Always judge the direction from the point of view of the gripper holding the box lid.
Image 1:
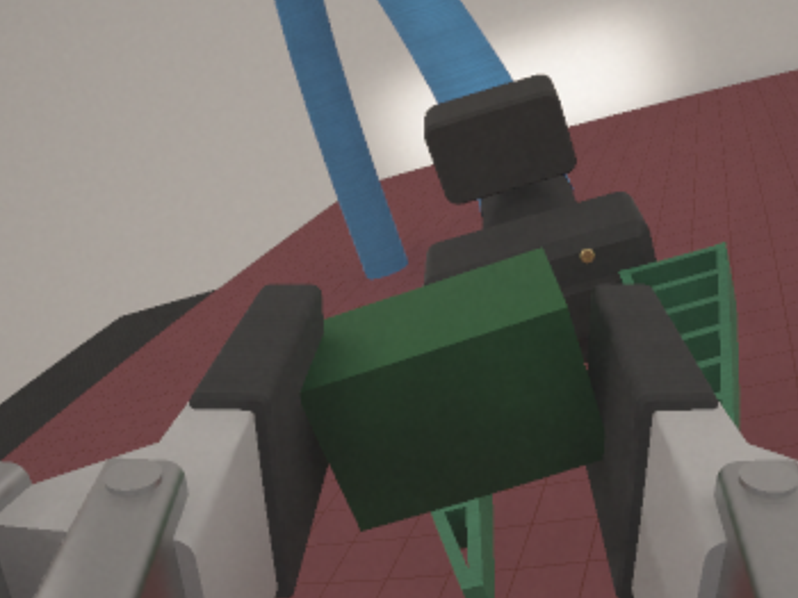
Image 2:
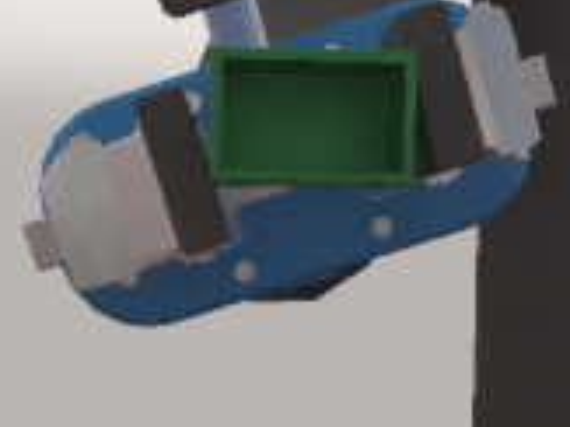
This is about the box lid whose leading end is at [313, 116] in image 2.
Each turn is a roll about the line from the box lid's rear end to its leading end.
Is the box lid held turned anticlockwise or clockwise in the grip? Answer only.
Anticlockwise
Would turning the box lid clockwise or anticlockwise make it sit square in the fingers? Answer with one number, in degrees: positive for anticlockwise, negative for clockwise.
-18
